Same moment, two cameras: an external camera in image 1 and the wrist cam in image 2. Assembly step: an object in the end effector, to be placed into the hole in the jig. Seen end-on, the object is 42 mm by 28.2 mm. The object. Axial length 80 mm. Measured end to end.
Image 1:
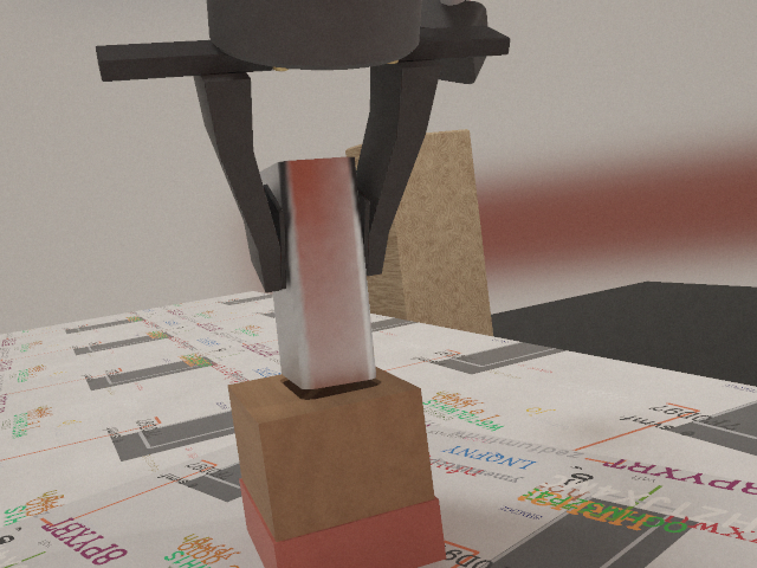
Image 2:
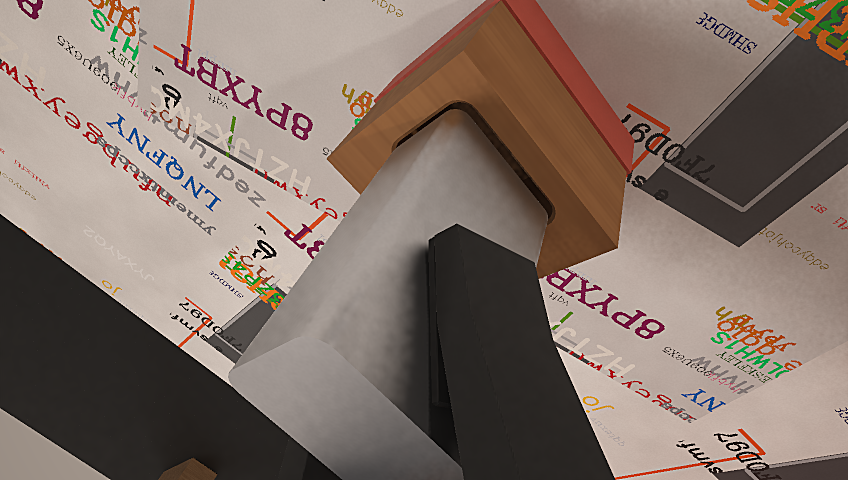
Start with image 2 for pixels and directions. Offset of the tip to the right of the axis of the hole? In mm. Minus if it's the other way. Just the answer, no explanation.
-0.2

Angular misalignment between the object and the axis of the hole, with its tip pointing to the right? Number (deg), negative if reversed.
0

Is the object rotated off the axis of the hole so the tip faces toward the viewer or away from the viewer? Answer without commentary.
Away

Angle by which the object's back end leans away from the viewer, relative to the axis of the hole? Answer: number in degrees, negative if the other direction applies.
-2

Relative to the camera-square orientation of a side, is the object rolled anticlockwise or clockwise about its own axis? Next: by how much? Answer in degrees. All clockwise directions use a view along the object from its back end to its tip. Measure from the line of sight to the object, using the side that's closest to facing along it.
Clockwise, 29°

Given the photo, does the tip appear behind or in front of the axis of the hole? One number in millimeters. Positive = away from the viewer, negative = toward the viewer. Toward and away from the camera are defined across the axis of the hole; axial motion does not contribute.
+0.3
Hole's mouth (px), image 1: [328, 381]
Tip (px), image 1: [326, 374]
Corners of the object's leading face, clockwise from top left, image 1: [279, 372], [346, 361], [379, 377], [304, 390]
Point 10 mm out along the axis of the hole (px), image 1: [325, 355]
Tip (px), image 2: [468, 188]
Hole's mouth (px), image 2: [472, 182]
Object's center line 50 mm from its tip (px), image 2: [409, 313]
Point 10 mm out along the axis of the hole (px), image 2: [462, 203]
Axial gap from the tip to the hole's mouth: 2.6 mm
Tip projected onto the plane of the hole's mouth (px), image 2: [471, 183]
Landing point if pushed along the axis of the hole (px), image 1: [327, 381]
